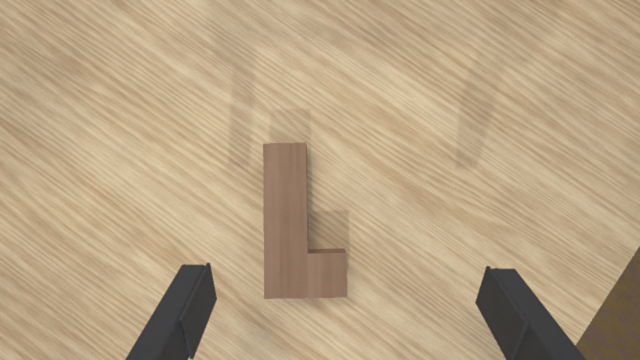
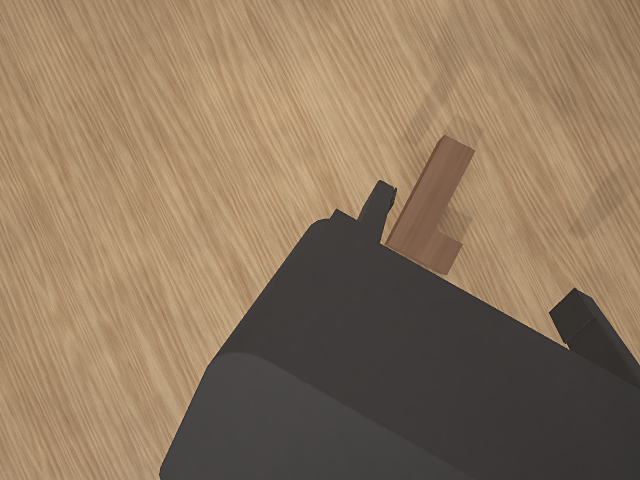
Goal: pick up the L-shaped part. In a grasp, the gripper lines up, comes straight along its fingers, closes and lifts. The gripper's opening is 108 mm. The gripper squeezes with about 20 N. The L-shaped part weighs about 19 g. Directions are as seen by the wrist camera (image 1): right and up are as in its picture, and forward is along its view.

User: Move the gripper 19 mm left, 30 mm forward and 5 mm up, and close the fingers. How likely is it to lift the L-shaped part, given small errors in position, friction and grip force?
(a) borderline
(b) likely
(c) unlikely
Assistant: a

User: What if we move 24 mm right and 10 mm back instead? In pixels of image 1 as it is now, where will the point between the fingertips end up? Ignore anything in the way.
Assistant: (413, 291)

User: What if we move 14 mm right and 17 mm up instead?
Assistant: (380, 241)

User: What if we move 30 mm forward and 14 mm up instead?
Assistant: (341, 234)

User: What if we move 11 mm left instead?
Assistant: (319, 282)

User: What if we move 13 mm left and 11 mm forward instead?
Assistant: (315, 274)
